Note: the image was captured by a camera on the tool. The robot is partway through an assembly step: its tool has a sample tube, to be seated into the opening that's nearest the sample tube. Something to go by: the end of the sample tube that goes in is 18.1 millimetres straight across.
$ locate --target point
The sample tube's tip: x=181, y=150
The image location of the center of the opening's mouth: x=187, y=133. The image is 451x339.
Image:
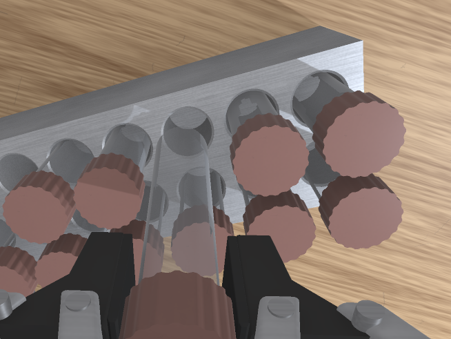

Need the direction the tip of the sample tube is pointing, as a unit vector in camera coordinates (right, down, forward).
[0.06, -0.62, 0.78]
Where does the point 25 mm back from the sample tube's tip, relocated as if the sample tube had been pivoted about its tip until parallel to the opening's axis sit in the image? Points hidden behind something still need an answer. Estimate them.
x=179, y=178
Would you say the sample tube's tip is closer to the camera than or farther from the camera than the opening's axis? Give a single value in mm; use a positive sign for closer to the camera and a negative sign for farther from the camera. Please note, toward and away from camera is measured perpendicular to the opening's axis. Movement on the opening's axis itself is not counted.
3.2
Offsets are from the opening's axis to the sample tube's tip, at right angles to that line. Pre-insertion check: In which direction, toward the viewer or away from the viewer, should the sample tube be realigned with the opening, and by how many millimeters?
Away from the viewer, 3.2 mm
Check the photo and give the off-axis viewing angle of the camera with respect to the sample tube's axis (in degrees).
25
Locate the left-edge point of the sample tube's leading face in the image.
x=158, y=149
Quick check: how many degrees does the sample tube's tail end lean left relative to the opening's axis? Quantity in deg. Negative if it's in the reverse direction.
-1
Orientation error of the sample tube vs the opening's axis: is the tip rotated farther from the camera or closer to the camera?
Closer
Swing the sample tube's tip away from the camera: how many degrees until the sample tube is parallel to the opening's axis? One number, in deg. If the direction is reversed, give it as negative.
6
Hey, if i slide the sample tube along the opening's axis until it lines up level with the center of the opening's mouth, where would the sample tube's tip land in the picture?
x=183, y=125
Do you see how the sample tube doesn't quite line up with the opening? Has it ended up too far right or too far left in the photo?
It's ended up too far left.
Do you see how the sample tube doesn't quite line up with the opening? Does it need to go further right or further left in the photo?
It needs to go further right.
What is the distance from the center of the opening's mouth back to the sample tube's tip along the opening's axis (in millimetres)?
29.6
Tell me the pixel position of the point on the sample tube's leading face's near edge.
x=182, y=127
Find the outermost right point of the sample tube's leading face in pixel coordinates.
x=204, y=150
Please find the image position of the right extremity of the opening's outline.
x=211, y=134
